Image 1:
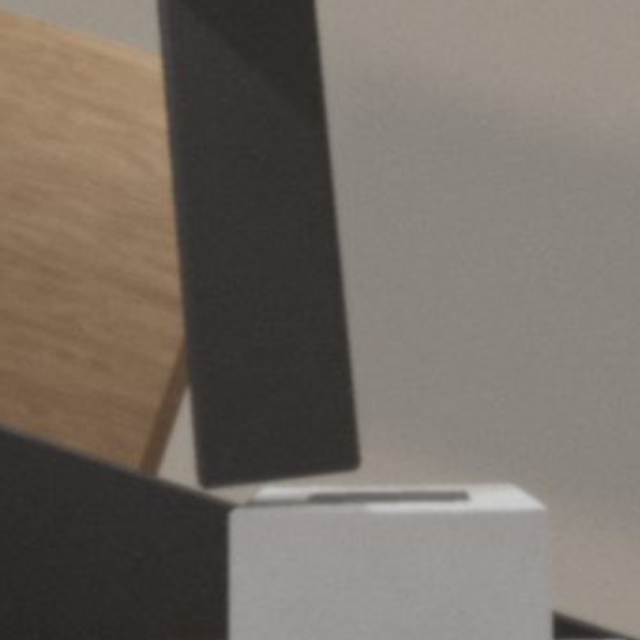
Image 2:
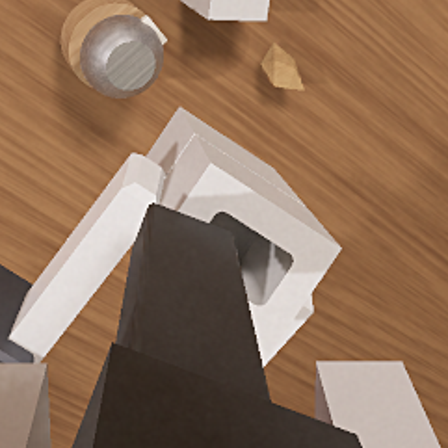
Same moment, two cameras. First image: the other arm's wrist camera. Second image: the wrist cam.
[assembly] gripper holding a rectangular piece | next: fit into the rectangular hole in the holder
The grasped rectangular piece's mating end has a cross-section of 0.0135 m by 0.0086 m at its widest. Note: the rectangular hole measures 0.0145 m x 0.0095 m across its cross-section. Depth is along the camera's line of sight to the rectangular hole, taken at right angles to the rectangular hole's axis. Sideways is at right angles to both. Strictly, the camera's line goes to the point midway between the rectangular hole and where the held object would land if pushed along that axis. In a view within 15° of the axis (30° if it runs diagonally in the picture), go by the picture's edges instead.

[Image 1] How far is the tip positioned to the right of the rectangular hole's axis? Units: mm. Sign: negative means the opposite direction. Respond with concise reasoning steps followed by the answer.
Tip at (277, 476), rectangular hole at (388, 497)
Gap along the axis ≈ 2.1 mm
Pushed straight in, it lands at (277, 502)
Its miss has a component of 110.7 px to the left
Scale that way ≈ 11.58 px/mm
Offset = 110.7 / 11.58 = 9.6 mm
Final answer: -9.6
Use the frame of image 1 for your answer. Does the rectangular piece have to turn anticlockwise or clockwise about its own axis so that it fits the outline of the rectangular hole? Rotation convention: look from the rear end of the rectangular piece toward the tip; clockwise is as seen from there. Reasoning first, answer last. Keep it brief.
Across its tip, its midline runs from (203, 486) to (349, 467)
Matched to the rectangular hole, that would run from (204, 484) to (350, 469)
So it's rolled about 13° anticlockwise
Final answer: clockwise
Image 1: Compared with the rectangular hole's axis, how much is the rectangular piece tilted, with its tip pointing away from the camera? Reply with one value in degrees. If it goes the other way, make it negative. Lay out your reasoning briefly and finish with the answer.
If it were straight, the rectangular piece would be seen about 85° from end-on
It's seen about 84° from end-on
Its rear end leans 85 - 84 = 1° nearer to the camera, so its tip points further from the camera
Final answer: +1
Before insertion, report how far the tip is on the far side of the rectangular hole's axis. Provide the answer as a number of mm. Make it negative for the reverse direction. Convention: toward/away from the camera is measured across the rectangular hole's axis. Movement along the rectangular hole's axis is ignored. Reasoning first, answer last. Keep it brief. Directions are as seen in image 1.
Image 1: tip at (277, 476), rectangular hole at (388, 497)
Image 2: tip at (182, 242), rectangular hole at (240, 258)
Let g be the gap along the axis, d the offset away from image 1's camera, and s the offset to the right in image 1
s ≈ -9.6 mm
In image 1 it looks 1.9 mm out along the axis: 0.99 g + 0.11 d + 0.01 s = 1.9
In image 2 it looks -6.8 mm across the axis (right is positive): 0.82 d + 0.57 s = -6.8
Solving: g = 2.2 mm, d = -1.6 mm
Final answer: -1.6
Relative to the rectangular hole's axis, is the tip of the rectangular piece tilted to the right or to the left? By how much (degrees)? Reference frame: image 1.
5 degrees right
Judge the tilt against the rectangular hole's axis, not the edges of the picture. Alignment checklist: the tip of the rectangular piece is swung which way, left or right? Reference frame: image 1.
right
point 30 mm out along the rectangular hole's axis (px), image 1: (383, 163)
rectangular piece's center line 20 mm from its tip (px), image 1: (256, 246)
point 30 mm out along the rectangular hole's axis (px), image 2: (281, 345)
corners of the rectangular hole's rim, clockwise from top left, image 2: (219, 207), (297, 258), (262, 309), (184, 259)
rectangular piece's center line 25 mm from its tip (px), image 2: (183, 304)
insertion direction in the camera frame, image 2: [-0.07, -0.08, 0.99]
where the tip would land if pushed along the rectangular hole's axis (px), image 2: (181, 238)
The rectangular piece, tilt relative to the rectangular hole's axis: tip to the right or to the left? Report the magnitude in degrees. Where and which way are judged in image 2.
4 degrees right
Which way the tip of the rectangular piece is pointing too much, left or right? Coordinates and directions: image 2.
It points too much to the right.
